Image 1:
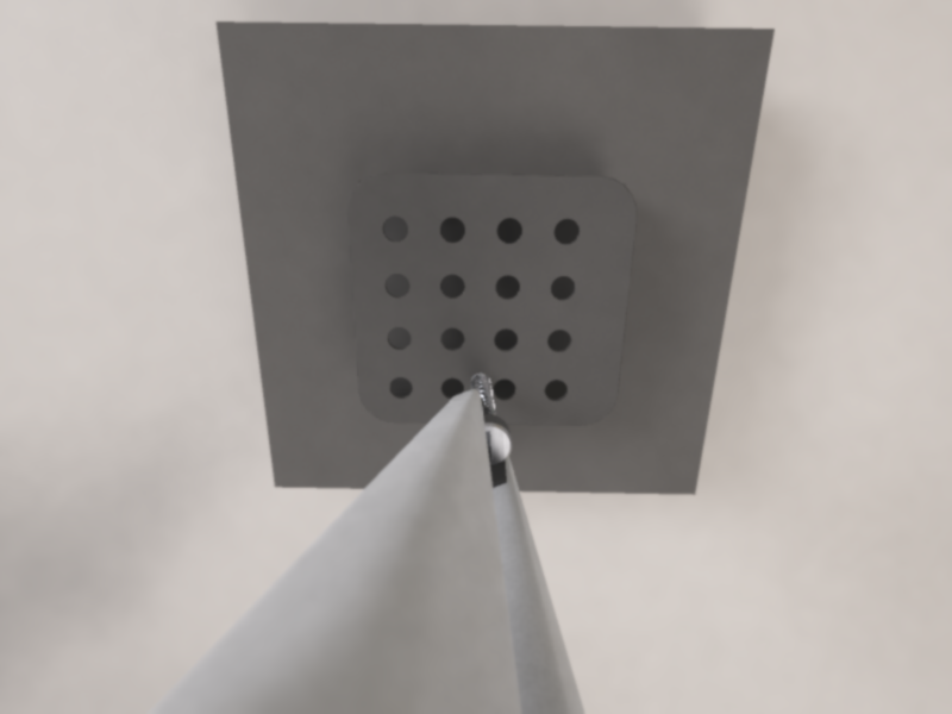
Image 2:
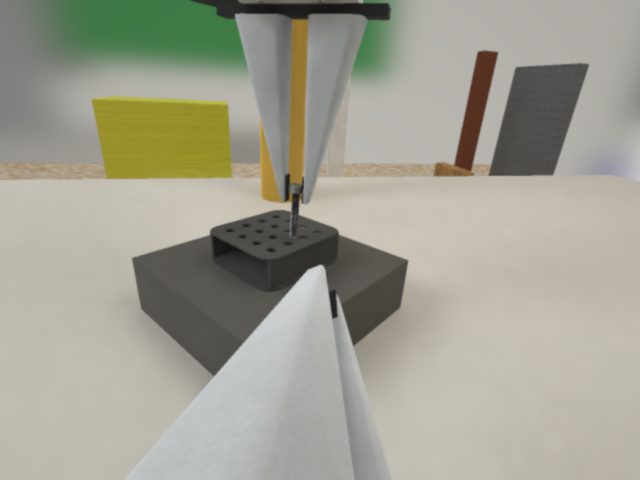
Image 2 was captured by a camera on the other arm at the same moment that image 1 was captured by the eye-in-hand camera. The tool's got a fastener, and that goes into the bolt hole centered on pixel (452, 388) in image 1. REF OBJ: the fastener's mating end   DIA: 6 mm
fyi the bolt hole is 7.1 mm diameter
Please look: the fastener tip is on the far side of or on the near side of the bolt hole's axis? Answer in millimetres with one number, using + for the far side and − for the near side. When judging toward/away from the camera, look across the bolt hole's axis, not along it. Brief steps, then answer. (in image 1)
Image 1: tip at [480, 381], bolt hole at [452, 388]
Image 2: tip at [293, 236], bolt hole at [288, 243]
Let g be the gap along the axis, d the offset away from image 1's camera, and s the offset to the right in image 1
s ≈ 8.2 mm
In image 1 it looks -3.2 mm out along the axis: 0.38 g + 0.92 d - 0.06 s = -3.2
In image 2 it looks 5.0 mm out along the axis: 0.91 g - 0.31 d + 0.27 s = 5.0
Solving: g = 1.8 mm, d = -3.7 mm
=> -3.7

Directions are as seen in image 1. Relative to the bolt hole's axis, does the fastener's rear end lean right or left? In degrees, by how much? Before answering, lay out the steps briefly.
Tip at [480, 381]
30 mm back along its center line: [485, 427]
If it were straight, that would be at [480, 426]
The difference has a component of 5.7 px right
At about 4.07 px/mm, that's 5.7 / 4.07 = 1.4 mm
Its rear end leans asin(1.4 / 30) = 3° that way, so its tip points left
=> right, 3 deg

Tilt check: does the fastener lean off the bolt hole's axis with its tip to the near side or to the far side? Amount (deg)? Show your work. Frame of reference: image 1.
If it were straight, the fastener would be seen about 22° from end-on
It's seen about 22° from end-on
Its rear end leans 22 - 22 = 0°
=> 0 deg
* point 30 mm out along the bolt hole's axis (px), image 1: [446, 434]
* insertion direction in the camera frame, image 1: [0.01, -0.33, 0.95]
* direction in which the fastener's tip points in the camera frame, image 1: [-0.04, -0.33, 0.94]
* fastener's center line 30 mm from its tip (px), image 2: [295, 197]
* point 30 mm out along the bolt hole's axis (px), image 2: [288, 203]
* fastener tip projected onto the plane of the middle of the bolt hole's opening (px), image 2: [293, 239]
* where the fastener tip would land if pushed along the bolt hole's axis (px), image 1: [480, 379]
